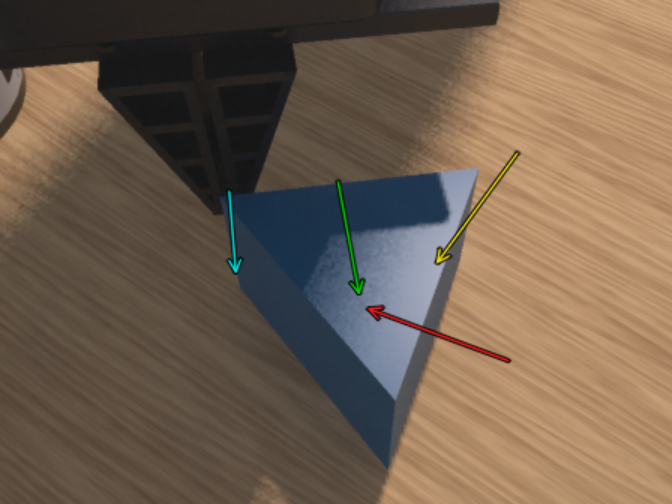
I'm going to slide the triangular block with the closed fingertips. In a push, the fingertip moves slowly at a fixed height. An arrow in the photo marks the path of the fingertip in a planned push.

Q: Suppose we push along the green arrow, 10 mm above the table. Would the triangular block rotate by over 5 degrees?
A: No.
